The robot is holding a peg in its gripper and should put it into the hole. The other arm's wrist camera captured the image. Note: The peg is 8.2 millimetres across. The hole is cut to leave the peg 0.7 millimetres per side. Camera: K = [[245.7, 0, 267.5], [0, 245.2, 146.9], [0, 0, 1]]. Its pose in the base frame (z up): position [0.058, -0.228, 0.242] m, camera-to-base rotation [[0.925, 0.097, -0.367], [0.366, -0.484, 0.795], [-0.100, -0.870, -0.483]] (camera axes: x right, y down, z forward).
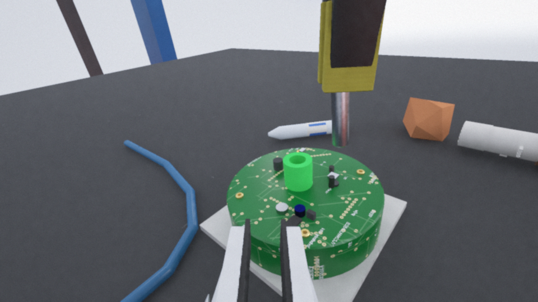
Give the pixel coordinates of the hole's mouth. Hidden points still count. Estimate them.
[297, 159]

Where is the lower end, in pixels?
[340, 144]

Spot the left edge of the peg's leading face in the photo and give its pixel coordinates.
[333, 144]

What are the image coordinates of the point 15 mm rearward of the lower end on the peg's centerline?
[340, 117]

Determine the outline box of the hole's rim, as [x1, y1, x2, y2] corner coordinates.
[289, 155, 306, 164]

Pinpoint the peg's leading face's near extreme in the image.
[340, 147]

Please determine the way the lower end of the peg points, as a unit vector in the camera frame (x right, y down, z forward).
[0.14, 0.88, 0.45]

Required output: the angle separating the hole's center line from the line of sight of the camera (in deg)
58

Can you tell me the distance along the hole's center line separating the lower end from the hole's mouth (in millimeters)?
11.3

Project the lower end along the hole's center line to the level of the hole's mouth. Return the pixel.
[339, 163]

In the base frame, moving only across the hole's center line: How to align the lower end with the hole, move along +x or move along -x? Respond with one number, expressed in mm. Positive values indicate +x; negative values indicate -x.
-22.7

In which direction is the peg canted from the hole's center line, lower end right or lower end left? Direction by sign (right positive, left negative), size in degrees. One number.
2

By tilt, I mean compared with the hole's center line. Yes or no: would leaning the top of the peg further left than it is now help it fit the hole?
no

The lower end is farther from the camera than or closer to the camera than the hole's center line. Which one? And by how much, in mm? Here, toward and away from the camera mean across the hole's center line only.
3.4 mm closer

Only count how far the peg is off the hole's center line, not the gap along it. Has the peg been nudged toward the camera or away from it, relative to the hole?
Toward it

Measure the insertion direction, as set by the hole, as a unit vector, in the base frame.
[0.00, 0.00, -1.00]

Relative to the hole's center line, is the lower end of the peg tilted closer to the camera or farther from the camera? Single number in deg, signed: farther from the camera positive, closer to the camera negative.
-2

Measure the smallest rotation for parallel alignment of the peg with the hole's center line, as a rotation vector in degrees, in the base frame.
[1, 3, 0]
